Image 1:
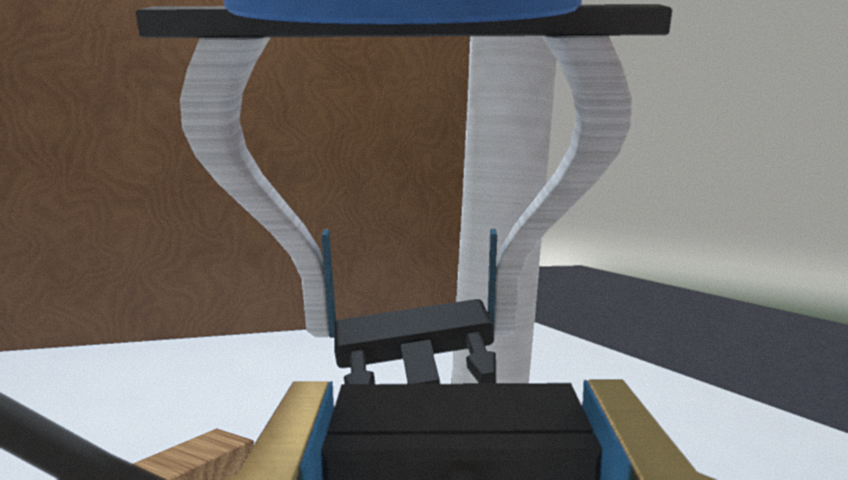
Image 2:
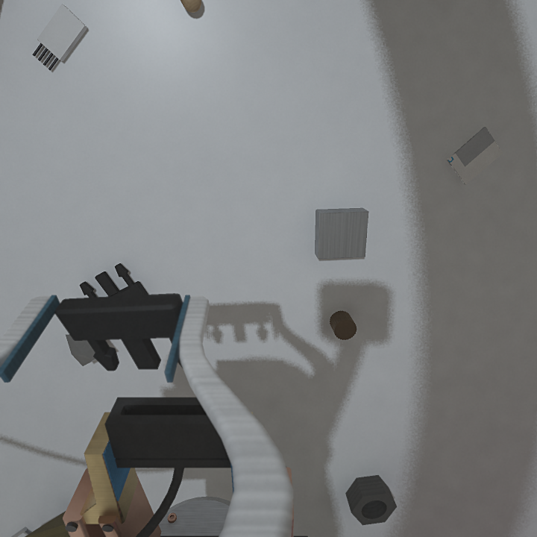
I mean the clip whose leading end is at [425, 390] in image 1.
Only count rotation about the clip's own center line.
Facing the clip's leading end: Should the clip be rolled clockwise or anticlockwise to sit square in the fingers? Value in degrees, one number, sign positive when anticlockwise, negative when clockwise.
-5
